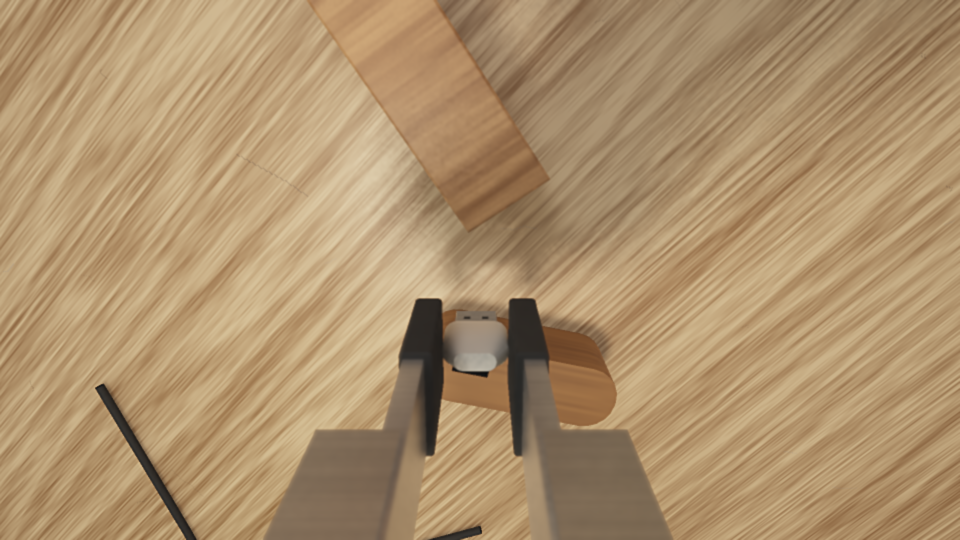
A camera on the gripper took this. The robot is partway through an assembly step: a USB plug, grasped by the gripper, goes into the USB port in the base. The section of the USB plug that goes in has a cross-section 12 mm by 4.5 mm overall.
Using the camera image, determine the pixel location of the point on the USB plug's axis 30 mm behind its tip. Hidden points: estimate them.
[475, 362]

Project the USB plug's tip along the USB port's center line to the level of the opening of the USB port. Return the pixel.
[476, 306]

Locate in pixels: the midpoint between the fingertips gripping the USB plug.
[475, 341]

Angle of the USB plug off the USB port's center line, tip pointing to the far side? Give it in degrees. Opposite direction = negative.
0

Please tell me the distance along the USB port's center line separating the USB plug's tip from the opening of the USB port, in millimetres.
9.5 mm

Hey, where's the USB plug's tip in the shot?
[476, 317]

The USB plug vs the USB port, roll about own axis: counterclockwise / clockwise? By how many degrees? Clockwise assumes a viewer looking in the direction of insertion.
Counterclockwise, 12°

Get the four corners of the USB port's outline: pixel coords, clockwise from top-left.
[454, 358], [490, 365], [487, 378], [451, 371]

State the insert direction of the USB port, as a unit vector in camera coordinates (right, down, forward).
[0.00, -0.29, 0.96]

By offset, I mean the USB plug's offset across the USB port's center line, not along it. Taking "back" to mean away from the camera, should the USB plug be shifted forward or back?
back

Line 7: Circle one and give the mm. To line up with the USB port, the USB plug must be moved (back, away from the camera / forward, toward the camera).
Back, away from the camera, 21.9 mm
